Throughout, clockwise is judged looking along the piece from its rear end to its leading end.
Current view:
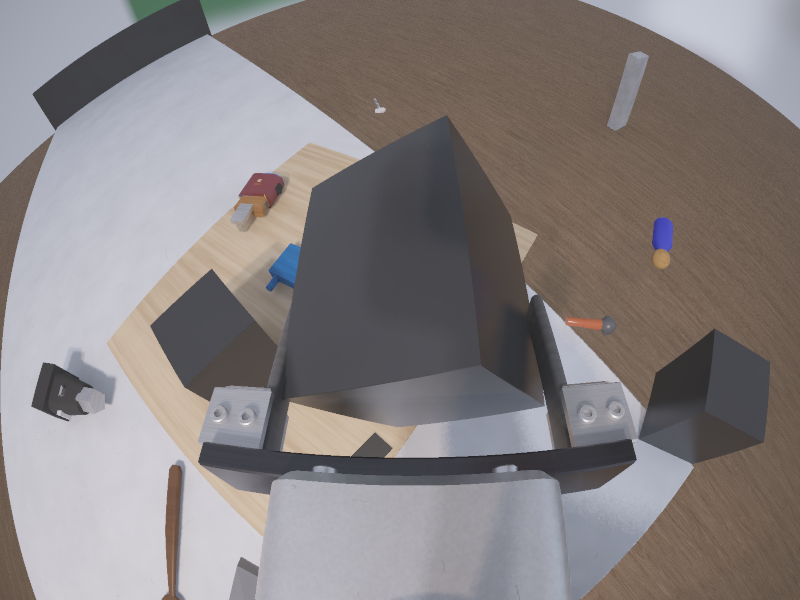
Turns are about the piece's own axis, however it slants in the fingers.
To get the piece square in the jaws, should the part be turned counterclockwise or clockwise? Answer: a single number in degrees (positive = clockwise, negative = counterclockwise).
30
